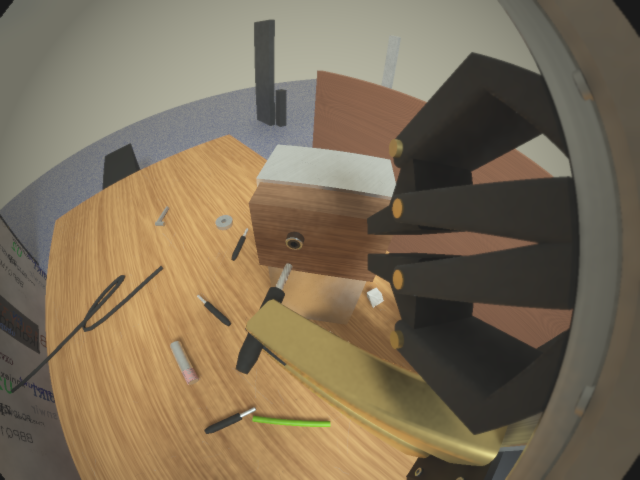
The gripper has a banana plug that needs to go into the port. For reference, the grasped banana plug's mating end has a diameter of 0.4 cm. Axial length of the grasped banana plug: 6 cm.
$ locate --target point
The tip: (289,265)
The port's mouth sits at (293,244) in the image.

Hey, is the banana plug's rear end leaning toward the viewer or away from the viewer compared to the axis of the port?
Toward
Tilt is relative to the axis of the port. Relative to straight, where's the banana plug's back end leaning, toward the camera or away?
It's leaning toward the camera.
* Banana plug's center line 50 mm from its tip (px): (250,351)
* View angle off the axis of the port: 50°
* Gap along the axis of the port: 14.8 mm
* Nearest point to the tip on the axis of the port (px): (288,265)
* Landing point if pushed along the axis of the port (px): (294,244)
